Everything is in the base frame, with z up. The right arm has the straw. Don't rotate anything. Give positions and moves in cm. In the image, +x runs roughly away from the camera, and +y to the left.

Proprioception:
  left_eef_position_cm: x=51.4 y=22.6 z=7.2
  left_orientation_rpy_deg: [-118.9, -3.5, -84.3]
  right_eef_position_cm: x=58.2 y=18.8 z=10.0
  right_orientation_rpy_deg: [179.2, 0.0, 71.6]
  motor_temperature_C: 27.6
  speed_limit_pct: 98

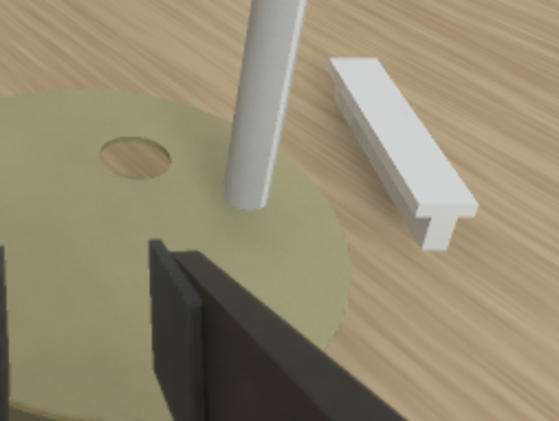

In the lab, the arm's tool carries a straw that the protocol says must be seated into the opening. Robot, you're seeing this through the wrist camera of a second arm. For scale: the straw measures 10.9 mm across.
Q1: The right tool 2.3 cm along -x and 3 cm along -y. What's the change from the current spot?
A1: x=-2.3 y=-3.0 z=0.0

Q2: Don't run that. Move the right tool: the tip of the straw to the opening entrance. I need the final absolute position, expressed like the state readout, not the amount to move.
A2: x=60.3 y=21.3 z=9.3
